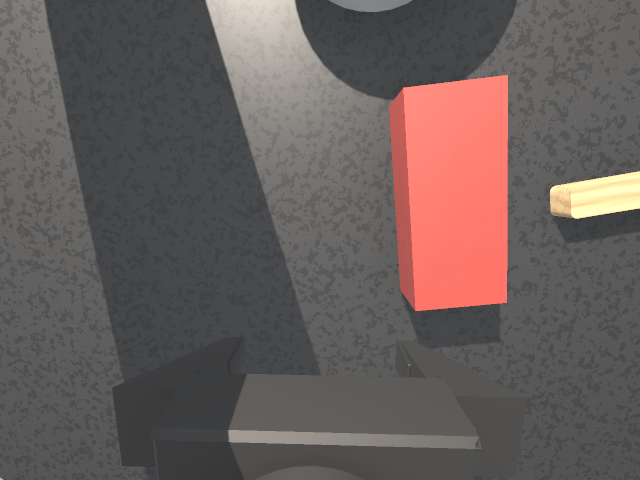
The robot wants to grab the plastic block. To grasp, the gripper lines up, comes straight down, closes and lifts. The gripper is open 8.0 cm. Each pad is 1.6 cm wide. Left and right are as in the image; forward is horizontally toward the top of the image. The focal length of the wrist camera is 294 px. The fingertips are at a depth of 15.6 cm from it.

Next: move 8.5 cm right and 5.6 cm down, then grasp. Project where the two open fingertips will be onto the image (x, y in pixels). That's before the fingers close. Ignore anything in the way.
(384, 308) and (498, 310)

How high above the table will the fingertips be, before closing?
1.7 cm

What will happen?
A finger catches its edge, and pushes it aside.

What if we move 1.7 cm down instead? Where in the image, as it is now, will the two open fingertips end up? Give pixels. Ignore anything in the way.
(252, 335) and (389, 338)

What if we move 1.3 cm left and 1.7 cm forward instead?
(218, 319) and (371, 322)

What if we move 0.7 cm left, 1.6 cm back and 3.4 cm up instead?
(208, 427) and (396, 432)

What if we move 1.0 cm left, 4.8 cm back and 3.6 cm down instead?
(247, 385) and (364, 388)
